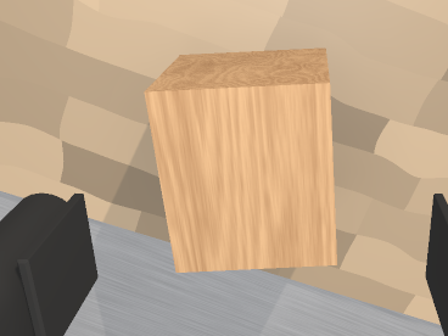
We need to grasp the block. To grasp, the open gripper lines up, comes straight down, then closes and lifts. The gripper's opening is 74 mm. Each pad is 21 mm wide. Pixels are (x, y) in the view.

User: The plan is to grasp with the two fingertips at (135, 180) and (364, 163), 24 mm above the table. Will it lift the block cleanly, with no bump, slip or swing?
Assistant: Yes
